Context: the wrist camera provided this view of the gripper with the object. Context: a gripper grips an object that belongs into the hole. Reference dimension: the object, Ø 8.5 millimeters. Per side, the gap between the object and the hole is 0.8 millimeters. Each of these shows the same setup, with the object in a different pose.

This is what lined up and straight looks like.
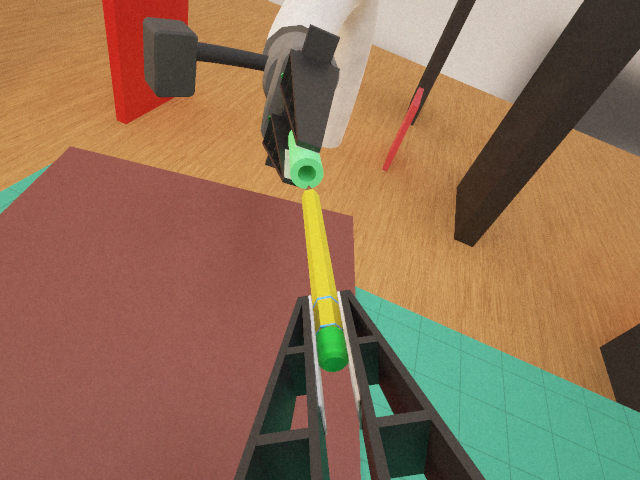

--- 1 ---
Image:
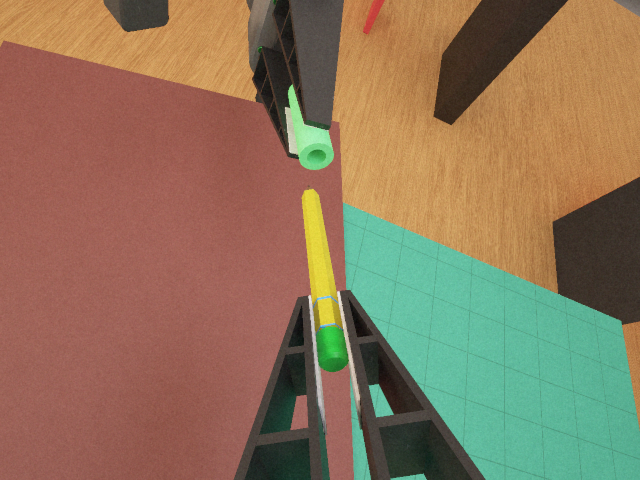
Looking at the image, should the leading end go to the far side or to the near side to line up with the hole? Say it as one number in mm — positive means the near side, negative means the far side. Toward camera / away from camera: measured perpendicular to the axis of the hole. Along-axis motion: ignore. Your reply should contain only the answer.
6.2

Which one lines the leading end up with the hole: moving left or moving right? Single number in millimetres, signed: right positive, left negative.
6.9

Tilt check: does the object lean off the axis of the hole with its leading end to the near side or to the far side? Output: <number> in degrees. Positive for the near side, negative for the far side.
-21

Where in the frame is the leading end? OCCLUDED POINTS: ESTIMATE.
[308, 186]

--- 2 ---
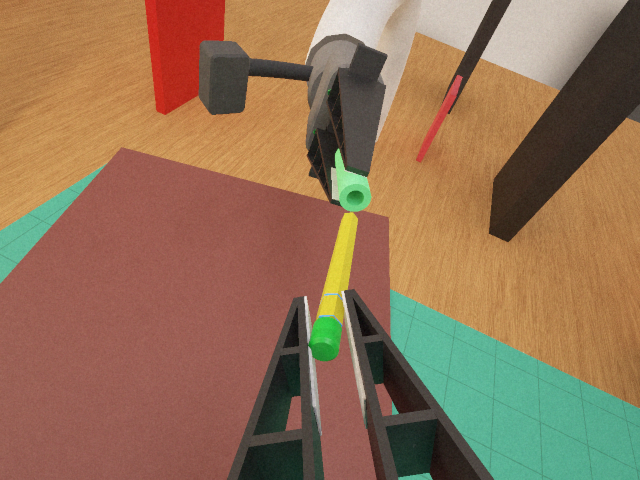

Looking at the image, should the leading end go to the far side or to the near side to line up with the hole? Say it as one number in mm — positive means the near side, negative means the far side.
-1.2

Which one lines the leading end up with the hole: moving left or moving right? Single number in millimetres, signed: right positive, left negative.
3.4

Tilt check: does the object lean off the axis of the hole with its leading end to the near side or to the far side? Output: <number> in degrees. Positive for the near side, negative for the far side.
-14

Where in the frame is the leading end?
[351, 211]

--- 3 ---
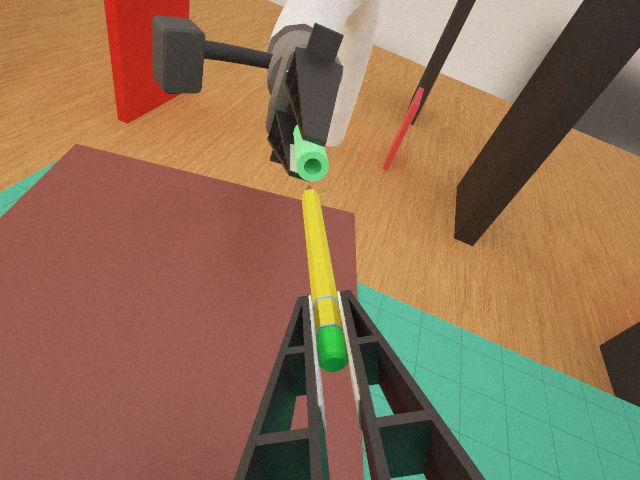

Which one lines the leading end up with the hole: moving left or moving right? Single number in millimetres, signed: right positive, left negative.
3.8

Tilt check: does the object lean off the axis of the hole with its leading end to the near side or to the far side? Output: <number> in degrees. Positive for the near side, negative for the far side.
0

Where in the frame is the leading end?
[308, 186]

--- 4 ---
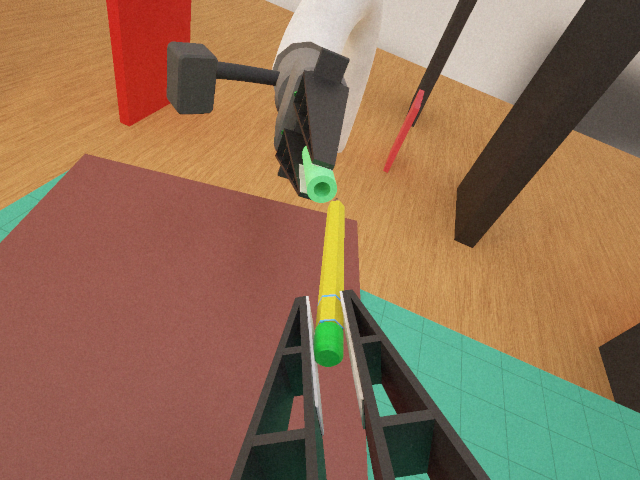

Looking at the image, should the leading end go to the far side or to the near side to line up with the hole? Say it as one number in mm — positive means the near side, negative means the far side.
-6.9

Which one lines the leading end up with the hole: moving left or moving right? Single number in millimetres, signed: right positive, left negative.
-6.8

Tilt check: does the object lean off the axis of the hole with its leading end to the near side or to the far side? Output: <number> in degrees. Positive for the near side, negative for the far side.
-7

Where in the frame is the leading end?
[336, 198]

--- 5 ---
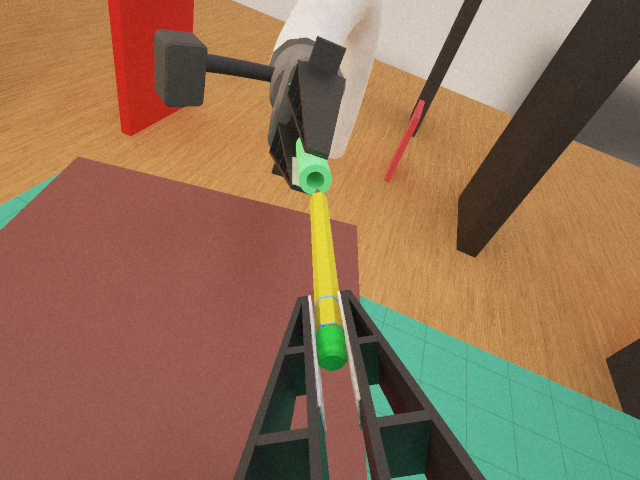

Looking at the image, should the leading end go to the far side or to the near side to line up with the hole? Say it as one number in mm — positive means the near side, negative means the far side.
-1.4

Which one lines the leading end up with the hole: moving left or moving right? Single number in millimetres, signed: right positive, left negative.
-0.2

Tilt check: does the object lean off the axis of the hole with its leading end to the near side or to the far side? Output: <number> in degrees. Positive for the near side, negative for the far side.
0

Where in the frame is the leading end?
[317, 189]

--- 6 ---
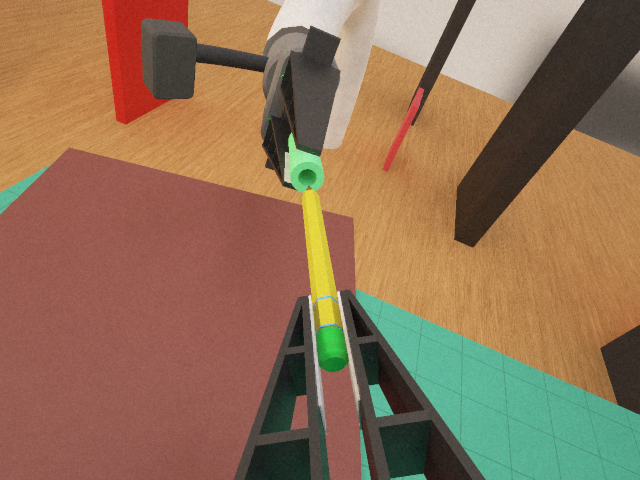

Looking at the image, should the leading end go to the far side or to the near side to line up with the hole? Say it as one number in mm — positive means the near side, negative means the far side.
-0.3

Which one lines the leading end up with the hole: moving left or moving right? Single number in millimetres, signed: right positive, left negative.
0.0

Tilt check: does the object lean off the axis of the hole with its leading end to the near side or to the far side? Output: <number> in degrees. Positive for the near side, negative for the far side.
0

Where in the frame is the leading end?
[308, 186]

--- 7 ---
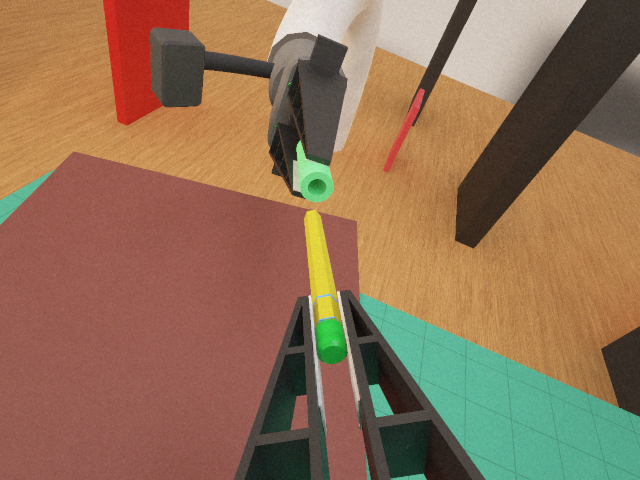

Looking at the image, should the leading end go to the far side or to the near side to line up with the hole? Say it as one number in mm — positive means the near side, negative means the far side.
7.4

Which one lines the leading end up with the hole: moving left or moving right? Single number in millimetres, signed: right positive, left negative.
5.0

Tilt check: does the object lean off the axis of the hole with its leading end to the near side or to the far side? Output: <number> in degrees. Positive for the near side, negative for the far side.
-9

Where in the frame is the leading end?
[311, 209]
